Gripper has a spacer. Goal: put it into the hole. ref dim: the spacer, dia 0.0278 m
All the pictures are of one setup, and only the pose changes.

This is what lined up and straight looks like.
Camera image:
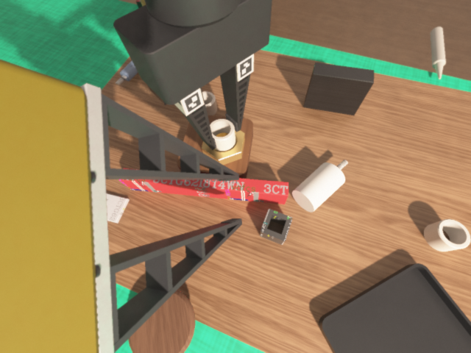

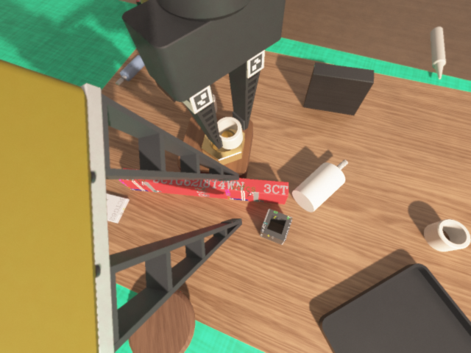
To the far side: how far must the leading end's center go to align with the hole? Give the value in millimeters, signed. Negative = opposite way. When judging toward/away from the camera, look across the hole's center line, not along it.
1.5
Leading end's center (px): [230, 137]
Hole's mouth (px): [223, 140]

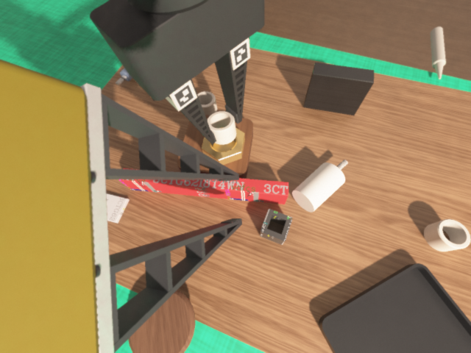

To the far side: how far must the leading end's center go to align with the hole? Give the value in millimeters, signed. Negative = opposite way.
1.4
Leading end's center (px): [223, 134]
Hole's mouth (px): [223, 140]

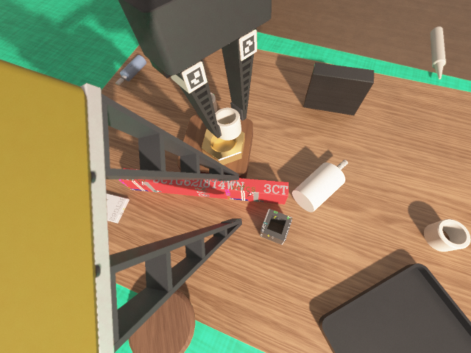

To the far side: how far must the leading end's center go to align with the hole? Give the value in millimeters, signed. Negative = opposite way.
-6.6
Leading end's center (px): [228, 130]
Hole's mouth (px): [223, 140]

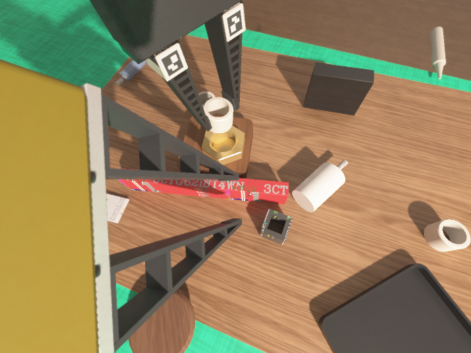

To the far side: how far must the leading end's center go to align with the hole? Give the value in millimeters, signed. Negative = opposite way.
-3.0
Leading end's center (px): [218, 121]
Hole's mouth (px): [223, 140]

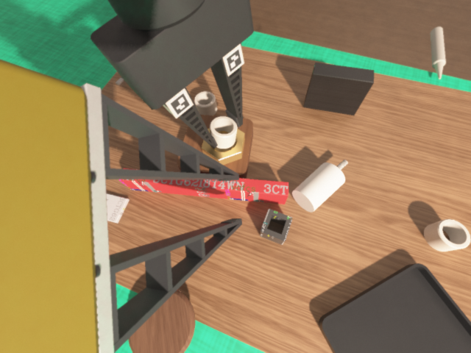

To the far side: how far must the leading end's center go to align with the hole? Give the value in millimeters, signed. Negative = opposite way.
-0.1
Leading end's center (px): [222, 138]
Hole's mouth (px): [223, 140]

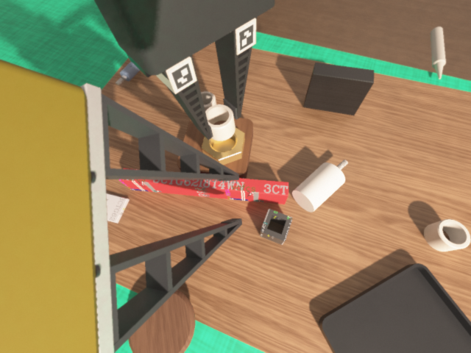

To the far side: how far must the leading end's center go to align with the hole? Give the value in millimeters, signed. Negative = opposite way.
6.6
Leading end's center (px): [221, 128]
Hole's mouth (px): [223, 140]
